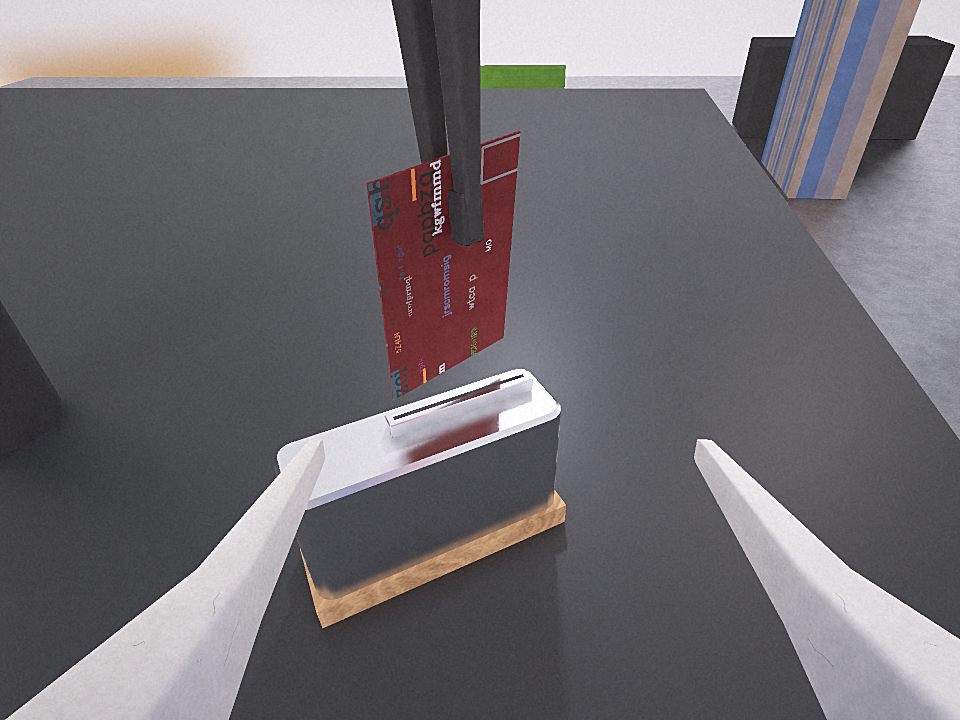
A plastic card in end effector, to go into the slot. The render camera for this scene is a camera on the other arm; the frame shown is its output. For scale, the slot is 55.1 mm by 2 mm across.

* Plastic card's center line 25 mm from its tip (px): (450, 318)
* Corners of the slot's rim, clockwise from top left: (393, 416), (521, 374), (524, 376), (395, 420)
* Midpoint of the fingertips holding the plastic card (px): (456, 236)
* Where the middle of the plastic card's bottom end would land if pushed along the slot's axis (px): (452, 383)
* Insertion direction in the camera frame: [0.03, 0.79, 0.61]
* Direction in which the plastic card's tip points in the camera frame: [-0.03, 0.70, 0.71]
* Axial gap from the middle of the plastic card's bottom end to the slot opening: 8.4 mm
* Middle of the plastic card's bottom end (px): (451, 367)
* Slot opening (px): (461, 396)
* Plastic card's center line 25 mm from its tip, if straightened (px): (447, 312)
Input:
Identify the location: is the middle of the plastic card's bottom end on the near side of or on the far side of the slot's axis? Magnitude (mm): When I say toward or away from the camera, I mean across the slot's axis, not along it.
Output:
7.9 mm to the far side
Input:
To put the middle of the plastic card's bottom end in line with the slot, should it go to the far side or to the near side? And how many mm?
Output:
7.9 mm to the near side
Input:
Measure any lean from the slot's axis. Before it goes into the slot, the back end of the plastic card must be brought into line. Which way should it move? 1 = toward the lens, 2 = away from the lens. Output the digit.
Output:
2
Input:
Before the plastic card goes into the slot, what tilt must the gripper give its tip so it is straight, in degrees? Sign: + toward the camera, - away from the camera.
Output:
+8°
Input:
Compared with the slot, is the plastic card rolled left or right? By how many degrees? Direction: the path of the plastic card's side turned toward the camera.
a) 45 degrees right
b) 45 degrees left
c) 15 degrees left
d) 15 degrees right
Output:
d
